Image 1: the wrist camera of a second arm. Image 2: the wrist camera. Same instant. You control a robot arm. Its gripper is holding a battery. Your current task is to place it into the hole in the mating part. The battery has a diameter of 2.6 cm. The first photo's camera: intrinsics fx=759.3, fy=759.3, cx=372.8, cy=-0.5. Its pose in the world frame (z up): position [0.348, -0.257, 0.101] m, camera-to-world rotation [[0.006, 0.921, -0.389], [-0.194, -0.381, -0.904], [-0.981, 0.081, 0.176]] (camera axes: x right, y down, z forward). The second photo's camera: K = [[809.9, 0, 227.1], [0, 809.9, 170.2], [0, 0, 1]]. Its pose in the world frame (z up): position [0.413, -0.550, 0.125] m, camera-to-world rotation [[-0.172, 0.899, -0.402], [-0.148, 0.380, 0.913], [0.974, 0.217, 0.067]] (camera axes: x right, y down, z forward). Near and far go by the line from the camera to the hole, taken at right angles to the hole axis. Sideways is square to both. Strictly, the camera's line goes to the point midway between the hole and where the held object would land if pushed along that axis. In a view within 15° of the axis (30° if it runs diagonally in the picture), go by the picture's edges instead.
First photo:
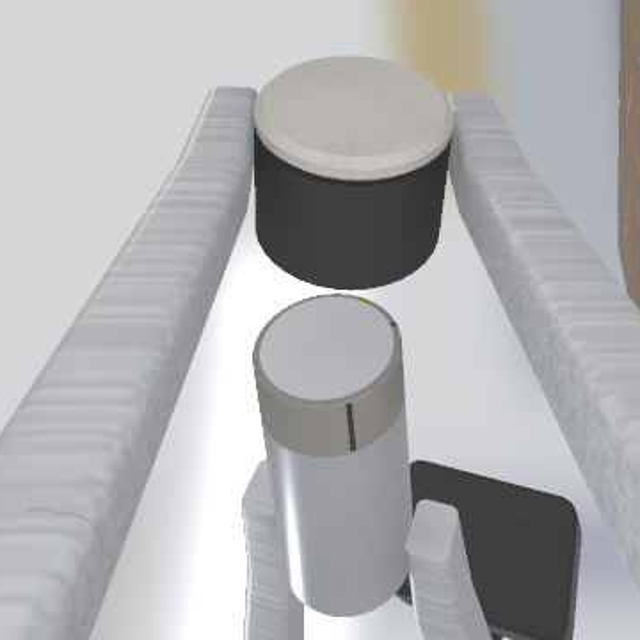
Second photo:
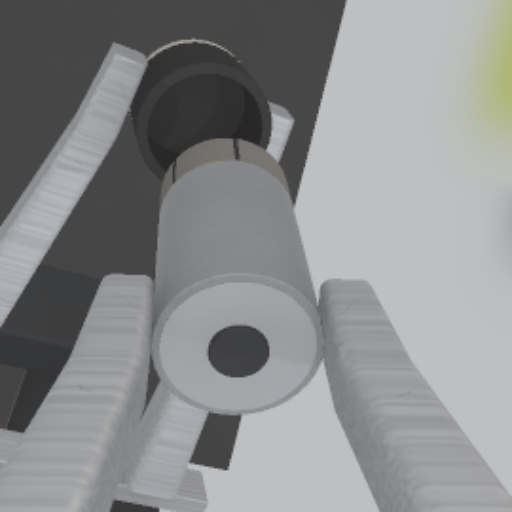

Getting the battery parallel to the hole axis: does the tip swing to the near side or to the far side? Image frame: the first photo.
Near side
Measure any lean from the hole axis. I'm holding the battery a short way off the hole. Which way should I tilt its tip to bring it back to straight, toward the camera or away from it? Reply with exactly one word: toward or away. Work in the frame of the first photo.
toward
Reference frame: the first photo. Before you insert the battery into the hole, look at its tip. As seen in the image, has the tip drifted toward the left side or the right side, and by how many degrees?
The left side, 7 degrees
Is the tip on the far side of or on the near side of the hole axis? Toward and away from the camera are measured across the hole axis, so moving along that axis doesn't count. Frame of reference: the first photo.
Near side
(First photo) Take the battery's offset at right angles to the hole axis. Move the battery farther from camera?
Yes
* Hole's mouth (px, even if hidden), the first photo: x=347, y=221
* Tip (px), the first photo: x=327, y=343
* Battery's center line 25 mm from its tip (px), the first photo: x=338, y=450
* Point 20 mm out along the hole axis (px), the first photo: x=342, y=308
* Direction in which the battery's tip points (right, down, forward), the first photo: [-0.06, -0.94, -0.33]
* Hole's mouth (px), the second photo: x=205, y=130
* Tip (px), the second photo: x=224, y=195
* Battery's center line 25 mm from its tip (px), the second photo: x=230, y=260
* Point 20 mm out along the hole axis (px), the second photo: x=222, y=162
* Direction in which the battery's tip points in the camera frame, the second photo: [-0.04, -0.43, 0.90]
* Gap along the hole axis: 22.2 mm
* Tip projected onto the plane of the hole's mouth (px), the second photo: x=206, y=156
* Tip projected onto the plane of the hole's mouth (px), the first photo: x=331, y=245
